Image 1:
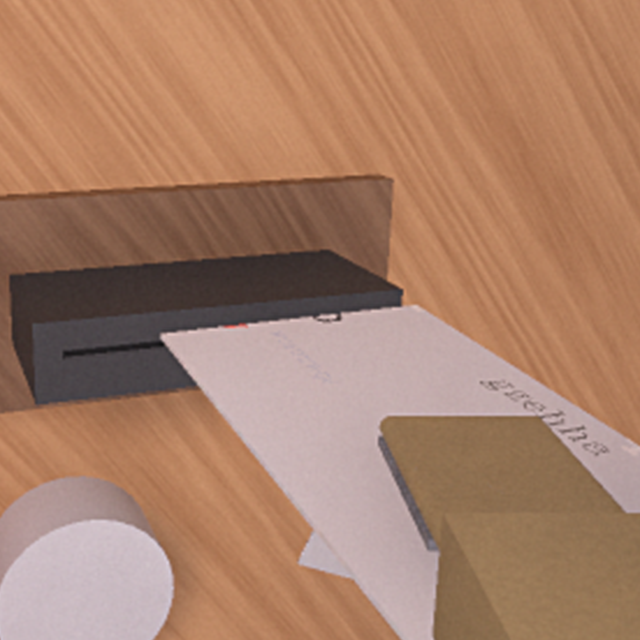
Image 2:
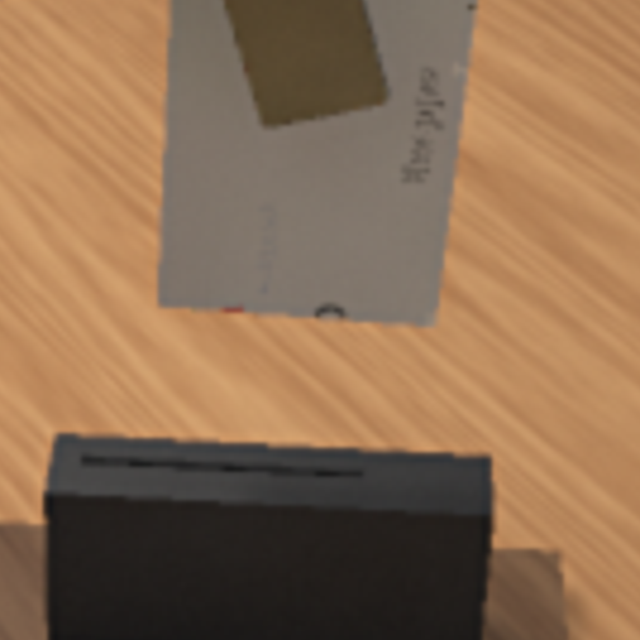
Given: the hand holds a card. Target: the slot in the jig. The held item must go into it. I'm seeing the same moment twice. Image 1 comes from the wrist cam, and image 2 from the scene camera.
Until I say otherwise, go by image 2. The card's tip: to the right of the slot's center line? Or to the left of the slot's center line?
right

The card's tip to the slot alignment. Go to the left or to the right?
left

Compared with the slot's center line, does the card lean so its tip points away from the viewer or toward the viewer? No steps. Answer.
away

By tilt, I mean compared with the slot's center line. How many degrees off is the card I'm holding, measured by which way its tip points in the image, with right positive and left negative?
-2°

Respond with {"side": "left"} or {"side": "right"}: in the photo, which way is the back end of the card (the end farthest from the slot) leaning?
{"side": "right"}

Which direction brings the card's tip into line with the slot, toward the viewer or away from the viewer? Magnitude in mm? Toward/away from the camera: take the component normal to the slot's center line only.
12.5 mm toward

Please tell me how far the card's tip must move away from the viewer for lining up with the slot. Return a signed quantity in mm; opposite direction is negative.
-12.5
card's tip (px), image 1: [294, 320]
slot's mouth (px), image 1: [187, 342]
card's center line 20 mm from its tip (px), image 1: [344, 362]
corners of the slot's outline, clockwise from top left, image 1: [70, 352], [297, 328], [297, 333], [70, 357]
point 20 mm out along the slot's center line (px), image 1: [218, 375]
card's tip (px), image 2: [296, 316]
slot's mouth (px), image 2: [223, 466]
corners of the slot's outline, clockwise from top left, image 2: [90, 457], [357, 471], [356, 475], [89, 461]
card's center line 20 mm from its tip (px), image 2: [303, 233]
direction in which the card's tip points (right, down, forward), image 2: [-0.07, 0.81, 0.58]
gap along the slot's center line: 27.3 mm
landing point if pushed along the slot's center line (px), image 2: [291, 429]
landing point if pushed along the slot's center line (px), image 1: [243, 282]

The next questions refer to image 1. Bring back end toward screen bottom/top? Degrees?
Toward screen top, 4°
